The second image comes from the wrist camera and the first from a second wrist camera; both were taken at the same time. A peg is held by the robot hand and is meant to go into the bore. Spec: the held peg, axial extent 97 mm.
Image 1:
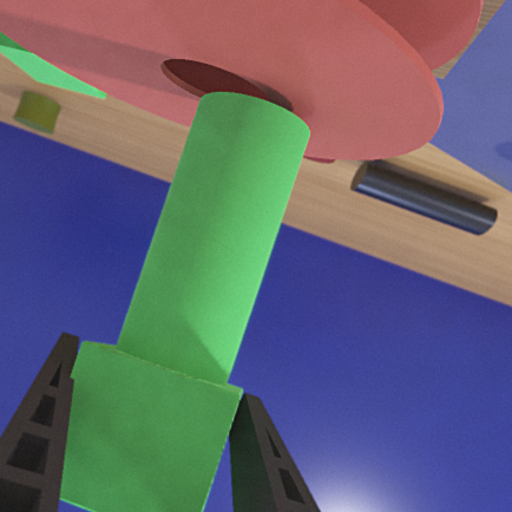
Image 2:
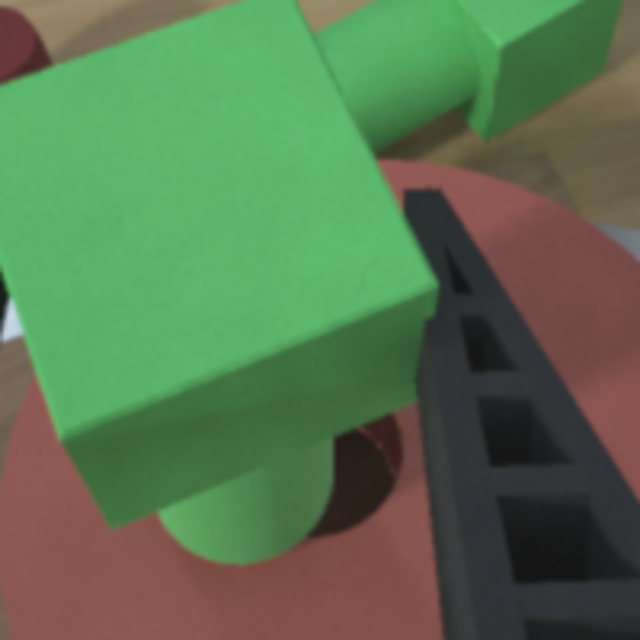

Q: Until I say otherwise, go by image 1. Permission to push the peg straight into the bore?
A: Not yet. Swing the peg's tail end 4 degrees away from the camera, pivoting on its leading end. Shift the peg 11.7 mm left and 2.5 mm away from the camera. Then guide it straight in.
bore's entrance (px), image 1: [214, 86]
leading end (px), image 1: [254, 119]
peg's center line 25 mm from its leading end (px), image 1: [221, 217]
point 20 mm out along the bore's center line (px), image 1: [186, 164]
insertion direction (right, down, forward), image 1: [0.34, -0.94, -0.05]
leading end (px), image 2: [241, 469]
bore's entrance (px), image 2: [312, 447]
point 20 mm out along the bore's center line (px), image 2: [311, 398]
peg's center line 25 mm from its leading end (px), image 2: [231, 420]
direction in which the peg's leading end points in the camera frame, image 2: [-0.01, 0.49, 0.87]
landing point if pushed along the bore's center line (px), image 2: [243, 480]
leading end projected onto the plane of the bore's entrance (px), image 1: [261, 99]

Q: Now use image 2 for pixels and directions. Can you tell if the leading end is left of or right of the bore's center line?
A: left
